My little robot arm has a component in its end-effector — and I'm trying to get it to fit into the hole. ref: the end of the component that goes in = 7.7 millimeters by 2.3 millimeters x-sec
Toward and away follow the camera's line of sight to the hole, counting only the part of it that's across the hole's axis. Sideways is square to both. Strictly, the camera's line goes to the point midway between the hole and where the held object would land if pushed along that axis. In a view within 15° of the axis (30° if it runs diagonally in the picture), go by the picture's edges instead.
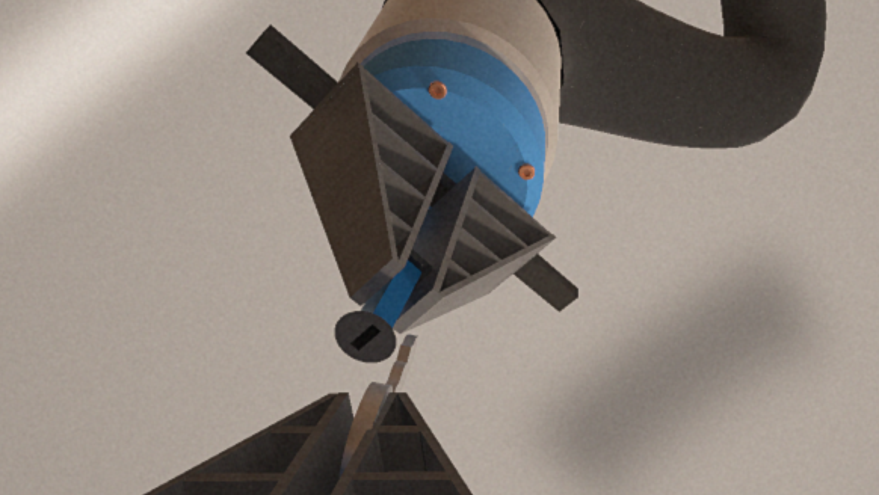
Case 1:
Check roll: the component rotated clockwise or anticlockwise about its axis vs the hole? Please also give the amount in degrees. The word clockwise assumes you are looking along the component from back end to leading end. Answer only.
34° anticlockwise

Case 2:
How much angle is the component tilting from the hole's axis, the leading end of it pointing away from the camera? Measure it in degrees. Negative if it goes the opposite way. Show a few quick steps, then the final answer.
If it were straight, the component would be seen about 37° from end-on
It's seen about 34° from end-on
Its back end leans 37 - 34 = 3° nearer to the camera, so its leading end points further from the camera
=> 3

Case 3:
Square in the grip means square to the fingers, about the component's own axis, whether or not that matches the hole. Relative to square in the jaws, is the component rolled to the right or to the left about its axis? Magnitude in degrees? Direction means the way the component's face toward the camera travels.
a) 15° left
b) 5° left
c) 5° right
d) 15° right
d

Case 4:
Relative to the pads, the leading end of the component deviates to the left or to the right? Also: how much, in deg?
0°

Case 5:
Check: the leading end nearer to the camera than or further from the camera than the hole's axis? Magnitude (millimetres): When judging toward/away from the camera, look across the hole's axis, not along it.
6.6 mm nearer

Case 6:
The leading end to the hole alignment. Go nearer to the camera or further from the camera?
further

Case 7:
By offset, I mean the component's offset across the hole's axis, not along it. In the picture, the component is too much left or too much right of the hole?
Too much right

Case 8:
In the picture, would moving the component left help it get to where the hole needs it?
Yes

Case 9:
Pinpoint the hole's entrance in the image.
(365, 337)

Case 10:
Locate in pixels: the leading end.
(412, 339)

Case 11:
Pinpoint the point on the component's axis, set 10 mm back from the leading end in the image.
(401, 364)

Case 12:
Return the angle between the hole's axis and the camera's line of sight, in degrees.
38

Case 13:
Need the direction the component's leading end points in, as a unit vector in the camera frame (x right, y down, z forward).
[0.00, -0.50, 0.87]

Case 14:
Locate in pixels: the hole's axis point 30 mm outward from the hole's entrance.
(316, 424)

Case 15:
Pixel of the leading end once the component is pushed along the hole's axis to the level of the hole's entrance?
(414, 334)

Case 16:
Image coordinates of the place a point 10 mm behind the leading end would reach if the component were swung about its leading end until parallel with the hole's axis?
(399, 365)

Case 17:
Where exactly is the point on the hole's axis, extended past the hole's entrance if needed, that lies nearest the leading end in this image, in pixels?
(362, 342)
